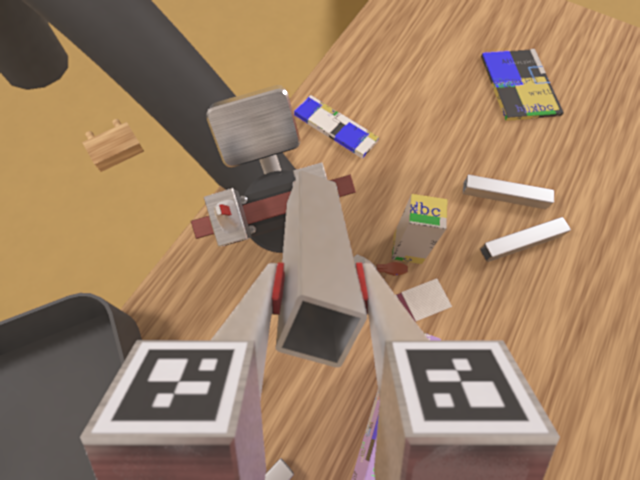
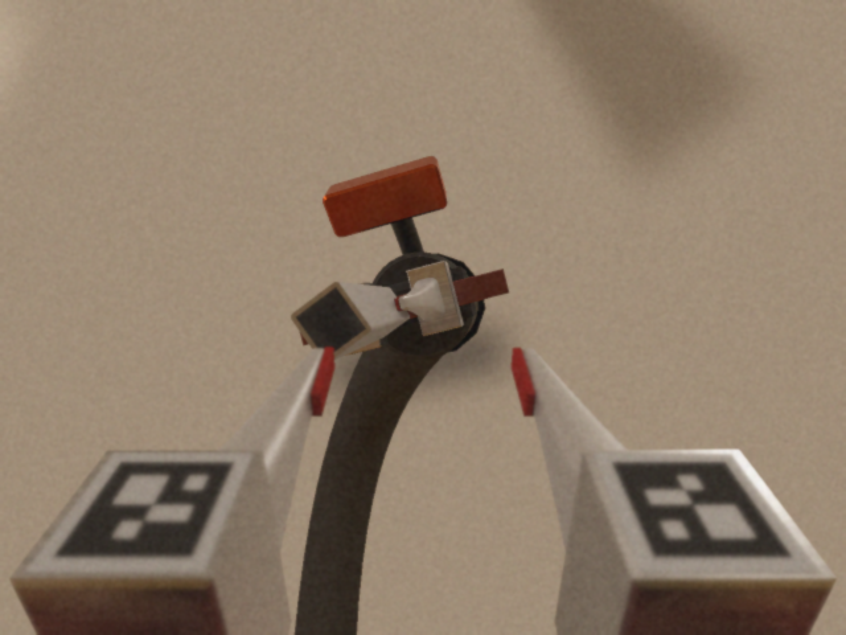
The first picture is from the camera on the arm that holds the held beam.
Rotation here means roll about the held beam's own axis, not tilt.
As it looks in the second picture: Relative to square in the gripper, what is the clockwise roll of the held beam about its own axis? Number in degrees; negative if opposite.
-22

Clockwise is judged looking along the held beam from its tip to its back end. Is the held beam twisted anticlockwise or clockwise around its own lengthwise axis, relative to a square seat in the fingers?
Anticlockwise

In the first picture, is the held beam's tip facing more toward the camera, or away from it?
Away

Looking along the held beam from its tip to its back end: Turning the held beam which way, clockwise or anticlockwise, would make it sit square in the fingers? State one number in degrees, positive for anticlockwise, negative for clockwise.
-22
